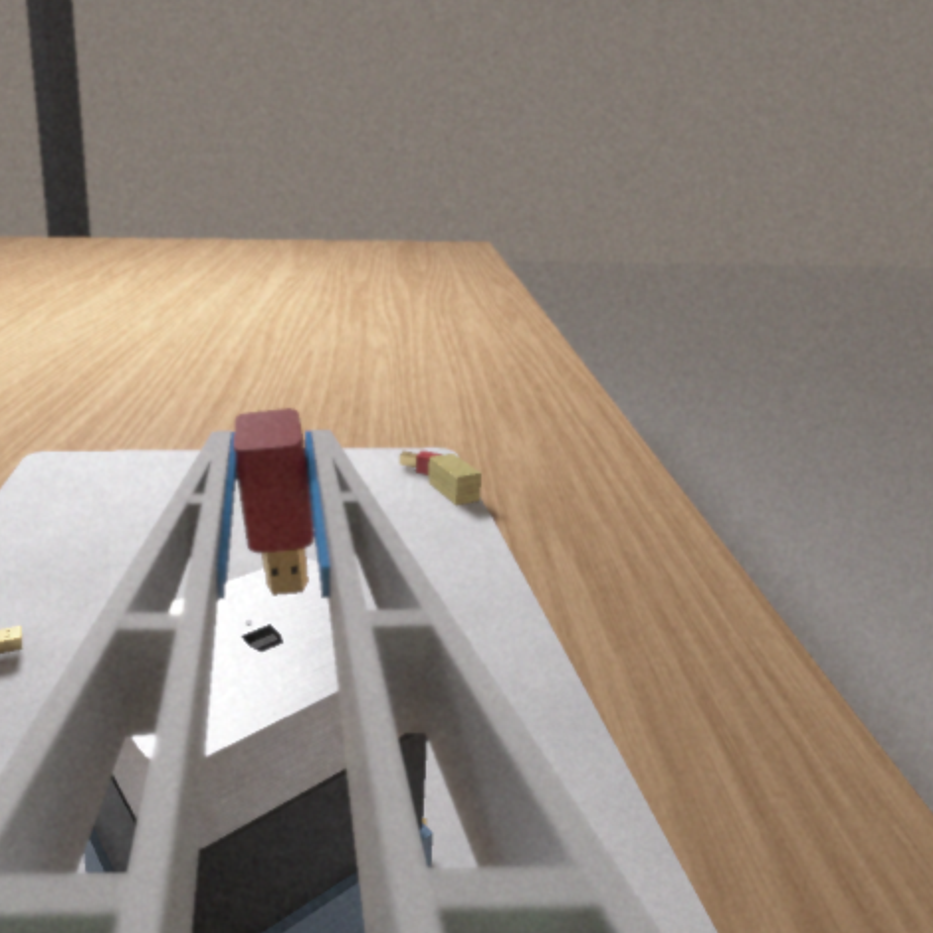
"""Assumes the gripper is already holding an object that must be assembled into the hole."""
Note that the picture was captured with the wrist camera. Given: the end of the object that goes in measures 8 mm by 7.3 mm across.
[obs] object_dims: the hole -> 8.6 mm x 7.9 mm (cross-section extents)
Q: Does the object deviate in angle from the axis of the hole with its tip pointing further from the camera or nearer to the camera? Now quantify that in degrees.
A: Further, 8°
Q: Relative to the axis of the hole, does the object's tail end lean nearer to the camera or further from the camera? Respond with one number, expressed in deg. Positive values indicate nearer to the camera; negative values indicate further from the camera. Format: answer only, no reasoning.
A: 8
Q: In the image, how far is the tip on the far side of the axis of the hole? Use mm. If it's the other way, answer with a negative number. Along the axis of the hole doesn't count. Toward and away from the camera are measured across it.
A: -27.2
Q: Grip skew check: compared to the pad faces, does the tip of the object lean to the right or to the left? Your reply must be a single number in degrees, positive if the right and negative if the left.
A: 6
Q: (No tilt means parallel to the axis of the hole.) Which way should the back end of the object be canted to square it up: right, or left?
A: It should be canted right.
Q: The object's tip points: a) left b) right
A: b
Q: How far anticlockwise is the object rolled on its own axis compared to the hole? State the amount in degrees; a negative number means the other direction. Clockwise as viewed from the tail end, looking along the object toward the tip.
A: -32
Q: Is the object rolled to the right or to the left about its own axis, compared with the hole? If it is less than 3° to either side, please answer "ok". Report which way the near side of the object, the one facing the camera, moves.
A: Left
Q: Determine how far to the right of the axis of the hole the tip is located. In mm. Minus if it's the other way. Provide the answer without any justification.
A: 5.0
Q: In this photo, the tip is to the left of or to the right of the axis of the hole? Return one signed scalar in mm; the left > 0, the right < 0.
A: -5.0
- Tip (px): [287, 581]
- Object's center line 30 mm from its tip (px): [269, 443]
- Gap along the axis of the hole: 33.1 mm
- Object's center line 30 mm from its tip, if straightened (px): [286, 431]
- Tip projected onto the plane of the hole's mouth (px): [288, 728]
